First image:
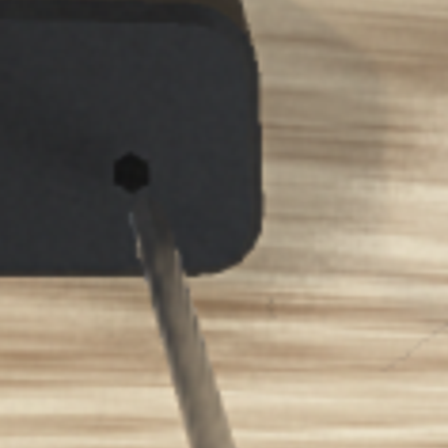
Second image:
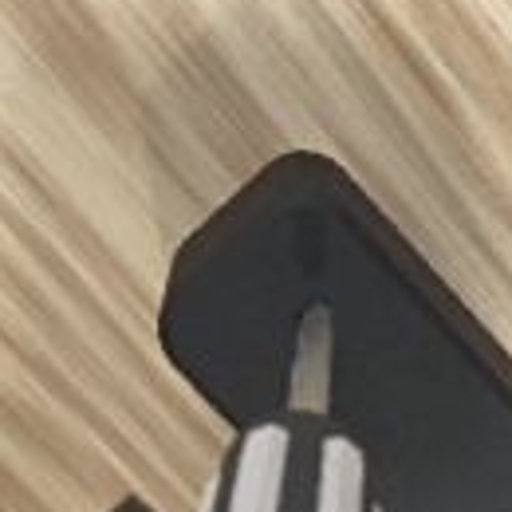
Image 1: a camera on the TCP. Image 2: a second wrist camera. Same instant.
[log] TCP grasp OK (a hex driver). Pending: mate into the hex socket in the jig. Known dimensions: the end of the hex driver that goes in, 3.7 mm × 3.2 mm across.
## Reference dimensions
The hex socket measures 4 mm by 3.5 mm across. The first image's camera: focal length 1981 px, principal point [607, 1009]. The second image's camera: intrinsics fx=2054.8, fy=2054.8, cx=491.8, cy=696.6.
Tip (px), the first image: [147, 213]
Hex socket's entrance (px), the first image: [131, 174]
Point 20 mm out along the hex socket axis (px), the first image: [142, 258]
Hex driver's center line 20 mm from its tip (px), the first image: [172, 302]
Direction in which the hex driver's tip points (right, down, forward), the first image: [-0.27, -0.68, 0.68]
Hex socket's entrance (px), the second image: [314, 322]
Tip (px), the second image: [318, 319]
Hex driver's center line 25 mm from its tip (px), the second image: [311, 373]
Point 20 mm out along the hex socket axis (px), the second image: [316, 371]
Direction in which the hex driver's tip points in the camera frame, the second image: [-0.05, -0.38, 0.92]
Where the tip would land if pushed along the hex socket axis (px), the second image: [318, 306]
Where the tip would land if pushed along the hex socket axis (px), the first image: [143, 189]
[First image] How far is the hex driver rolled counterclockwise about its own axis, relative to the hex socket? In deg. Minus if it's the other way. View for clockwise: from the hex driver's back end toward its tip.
0.0
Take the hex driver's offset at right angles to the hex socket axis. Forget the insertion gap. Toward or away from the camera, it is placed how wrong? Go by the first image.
Too far away from the camera
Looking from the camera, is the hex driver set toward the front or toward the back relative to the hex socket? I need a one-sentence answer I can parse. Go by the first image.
It is set toward the back.
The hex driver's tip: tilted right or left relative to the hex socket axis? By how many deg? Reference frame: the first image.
3.2° left
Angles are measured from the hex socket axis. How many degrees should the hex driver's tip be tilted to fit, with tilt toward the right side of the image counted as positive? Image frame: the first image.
3.2°
